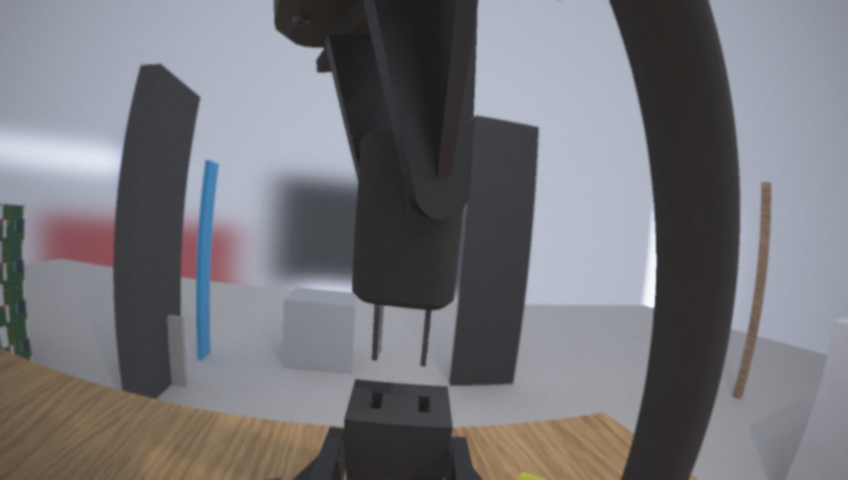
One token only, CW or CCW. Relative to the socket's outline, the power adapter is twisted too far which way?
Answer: CW

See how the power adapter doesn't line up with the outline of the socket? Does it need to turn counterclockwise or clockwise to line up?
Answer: counterclockwise

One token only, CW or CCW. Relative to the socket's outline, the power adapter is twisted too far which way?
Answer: CW

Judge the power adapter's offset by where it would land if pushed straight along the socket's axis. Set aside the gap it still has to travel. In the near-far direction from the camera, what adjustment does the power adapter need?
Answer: Move it nearer the camera.

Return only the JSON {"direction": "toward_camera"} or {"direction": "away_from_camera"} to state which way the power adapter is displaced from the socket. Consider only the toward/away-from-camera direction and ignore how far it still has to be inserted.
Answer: {"direction": "away_from_camera"}

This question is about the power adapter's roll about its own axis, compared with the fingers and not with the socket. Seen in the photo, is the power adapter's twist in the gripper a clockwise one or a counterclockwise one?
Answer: It's a clockwise twist.

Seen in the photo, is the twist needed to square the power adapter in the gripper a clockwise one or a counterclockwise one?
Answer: It's a counterclockwise twist.

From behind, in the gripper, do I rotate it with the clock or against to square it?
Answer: against

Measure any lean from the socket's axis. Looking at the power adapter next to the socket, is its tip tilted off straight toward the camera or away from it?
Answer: Its tip is tilted off toward the camera.

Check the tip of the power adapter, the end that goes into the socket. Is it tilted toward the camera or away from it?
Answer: Toward the camera

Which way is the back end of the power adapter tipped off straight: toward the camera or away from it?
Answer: The back end is tipped away from the camera.

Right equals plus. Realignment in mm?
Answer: 1 mm

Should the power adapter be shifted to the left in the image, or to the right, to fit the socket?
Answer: It should be shifted to the right.
